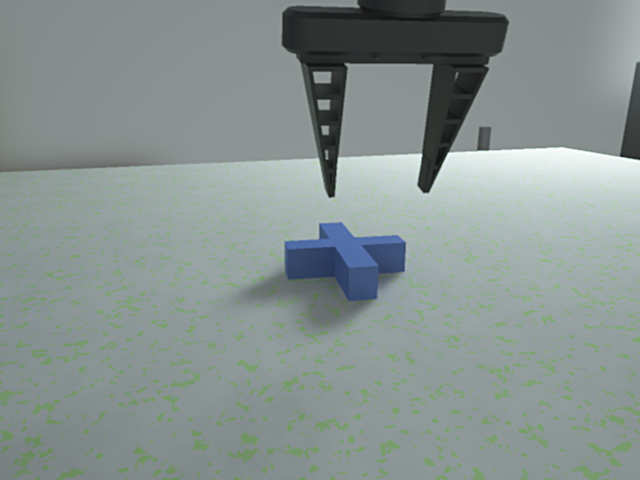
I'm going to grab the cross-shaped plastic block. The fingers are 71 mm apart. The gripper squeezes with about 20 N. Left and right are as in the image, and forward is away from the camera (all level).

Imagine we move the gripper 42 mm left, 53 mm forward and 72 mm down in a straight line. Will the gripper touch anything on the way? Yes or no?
Yes
